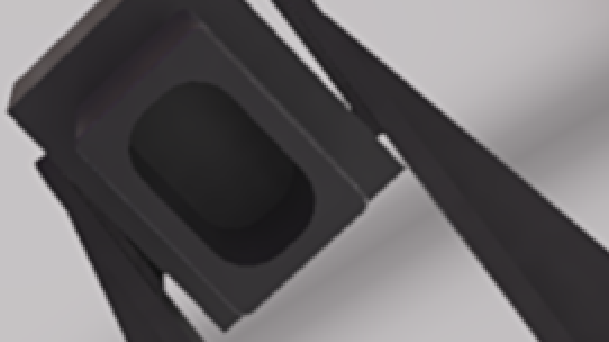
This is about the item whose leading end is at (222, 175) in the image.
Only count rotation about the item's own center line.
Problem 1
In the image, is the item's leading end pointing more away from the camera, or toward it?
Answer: toward
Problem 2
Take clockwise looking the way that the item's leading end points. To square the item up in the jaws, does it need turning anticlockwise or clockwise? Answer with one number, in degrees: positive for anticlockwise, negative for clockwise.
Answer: 7
